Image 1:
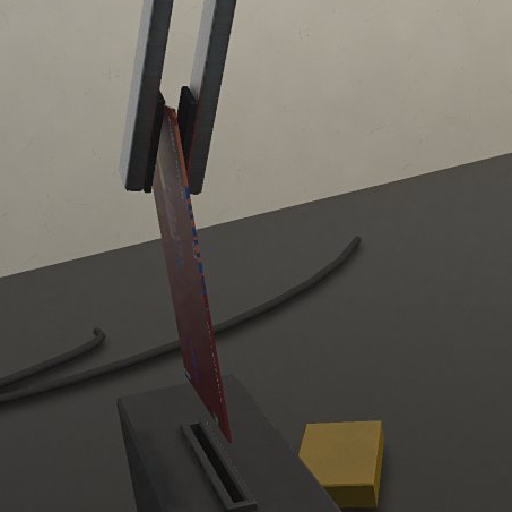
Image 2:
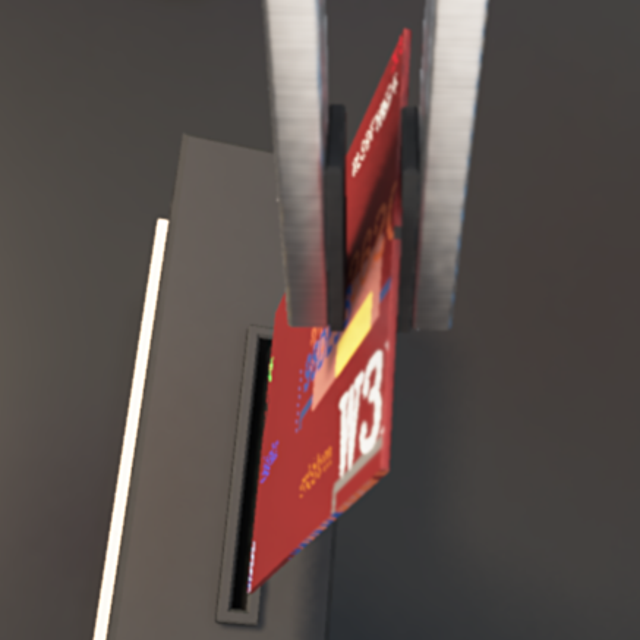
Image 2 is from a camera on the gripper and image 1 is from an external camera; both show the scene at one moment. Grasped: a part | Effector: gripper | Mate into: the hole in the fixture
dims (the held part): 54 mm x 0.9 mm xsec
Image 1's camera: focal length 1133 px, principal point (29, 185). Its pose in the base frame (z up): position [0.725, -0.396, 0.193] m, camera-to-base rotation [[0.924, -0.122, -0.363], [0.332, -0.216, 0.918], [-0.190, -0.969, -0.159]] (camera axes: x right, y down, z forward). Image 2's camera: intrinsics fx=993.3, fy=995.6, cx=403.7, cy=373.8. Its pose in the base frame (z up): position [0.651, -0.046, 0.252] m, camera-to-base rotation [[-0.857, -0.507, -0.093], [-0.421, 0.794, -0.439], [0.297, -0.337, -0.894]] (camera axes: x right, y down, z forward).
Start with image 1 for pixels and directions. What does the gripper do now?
It's lined up and straight, so push it straight in.

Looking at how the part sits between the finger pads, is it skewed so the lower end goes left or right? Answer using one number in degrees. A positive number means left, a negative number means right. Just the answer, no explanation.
-15

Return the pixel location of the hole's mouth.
(214, 458)

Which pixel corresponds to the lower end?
(206, 406)

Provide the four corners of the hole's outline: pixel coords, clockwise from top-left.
(188, 423), (198, 421), (245, 499), (233, 502)

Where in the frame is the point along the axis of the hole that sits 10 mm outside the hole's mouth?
(208, 424)

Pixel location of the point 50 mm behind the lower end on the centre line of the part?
(176, 231)

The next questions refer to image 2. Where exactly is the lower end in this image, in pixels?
(264, 446)

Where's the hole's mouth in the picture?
(253, 466)

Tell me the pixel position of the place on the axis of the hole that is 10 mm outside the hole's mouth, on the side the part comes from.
(262, 453)

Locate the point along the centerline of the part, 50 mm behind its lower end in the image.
(324, 348)

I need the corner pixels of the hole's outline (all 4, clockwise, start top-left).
(260, 336), (274, 338), (246, 610), (231, 608)

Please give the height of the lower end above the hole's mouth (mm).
15.2 mm

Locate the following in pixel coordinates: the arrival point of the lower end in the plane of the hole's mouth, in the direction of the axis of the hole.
(251, 467)

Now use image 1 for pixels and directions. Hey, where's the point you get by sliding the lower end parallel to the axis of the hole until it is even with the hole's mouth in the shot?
(215, 457)

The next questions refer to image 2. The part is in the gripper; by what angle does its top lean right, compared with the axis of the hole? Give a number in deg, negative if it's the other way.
0
